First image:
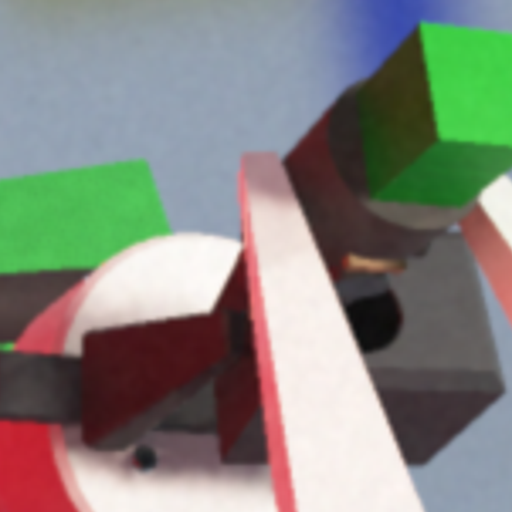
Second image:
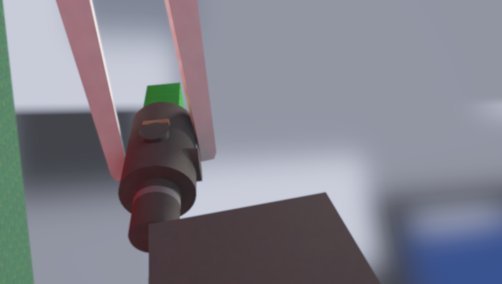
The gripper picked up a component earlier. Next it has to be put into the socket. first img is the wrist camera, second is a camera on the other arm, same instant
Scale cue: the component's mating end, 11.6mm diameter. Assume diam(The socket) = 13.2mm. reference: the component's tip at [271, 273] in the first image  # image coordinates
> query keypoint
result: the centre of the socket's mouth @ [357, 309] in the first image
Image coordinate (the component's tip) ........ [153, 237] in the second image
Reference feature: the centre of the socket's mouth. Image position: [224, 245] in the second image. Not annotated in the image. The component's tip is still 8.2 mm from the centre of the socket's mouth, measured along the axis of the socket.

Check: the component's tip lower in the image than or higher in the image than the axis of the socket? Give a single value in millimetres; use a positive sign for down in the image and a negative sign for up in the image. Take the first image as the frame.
-1.1
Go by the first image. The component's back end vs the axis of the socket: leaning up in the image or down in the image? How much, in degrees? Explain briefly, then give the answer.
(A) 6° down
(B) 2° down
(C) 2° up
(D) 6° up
Tip at [271, 273]
50 mm back along its center line: [432, 125]
If it were straight, that would be at [381, 79]
The difference has a component of 41.5 px down in the image
At about 7.59 px/mm, that's 41.5 / 7.59 = 5.5 mm
Its back end leans asin(5.5 / 50) = 6° that way, so its tip points up in the image
Answer: A
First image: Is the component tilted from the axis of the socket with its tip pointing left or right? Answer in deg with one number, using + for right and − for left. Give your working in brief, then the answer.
Tip at [271, 273]
50 mm back along its center line: [432, 125]
If it were straight, that would be at [381, 79]
The difference has a component of 45.4 px right
At about 8.73 px/mm, that's 45.4 / 8.73 = 5.2 mm
Its back end leans asin(5.2 / 50) = 6° that way, so its tip points left
Answer: -6
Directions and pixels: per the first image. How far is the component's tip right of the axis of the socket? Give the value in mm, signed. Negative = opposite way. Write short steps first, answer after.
Tip at [271, 273], socket at [357, 309]
Gap along the axis ≈ 8.2 mm
Pushed straight in, it lands at [258, 297]
Its miss has a component of 98.9 px left
Scale that way ≈ 6.48 px/mm
Offset = 98.9 / 6.48 = 15.3 mm
Answer: -15.3
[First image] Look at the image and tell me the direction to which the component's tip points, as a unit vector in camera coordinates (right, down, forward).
[-0.22, 0.49, 0.84]
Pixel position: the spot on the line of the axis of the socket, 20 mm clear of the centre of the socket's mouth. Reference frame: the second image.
[212, 190]
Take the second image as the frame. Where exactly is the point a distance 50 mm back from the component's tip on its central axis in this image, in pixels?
[165, 117]
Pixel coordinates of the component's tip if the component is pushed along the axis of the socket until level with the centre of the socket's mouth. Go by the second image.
[153, 264]
